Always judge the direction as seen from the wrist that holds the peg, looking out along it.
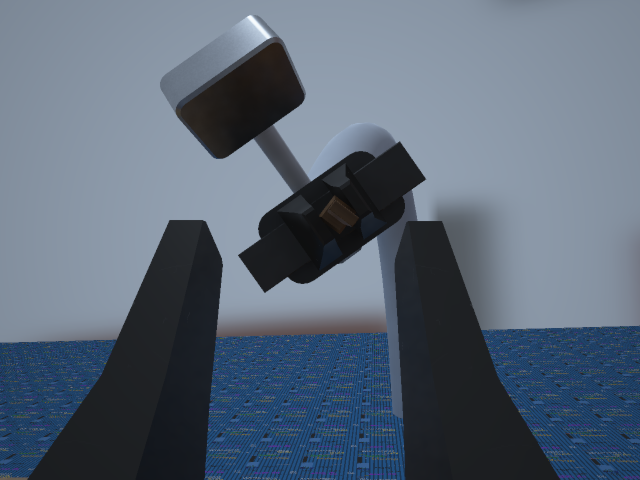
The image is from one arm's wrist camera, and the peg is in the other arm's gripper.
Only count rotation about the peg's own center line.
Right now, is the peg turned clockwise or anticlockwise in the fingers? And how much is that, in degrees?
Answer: 18 degrees clockwise
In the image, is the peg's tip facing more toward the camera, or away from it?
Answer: toward
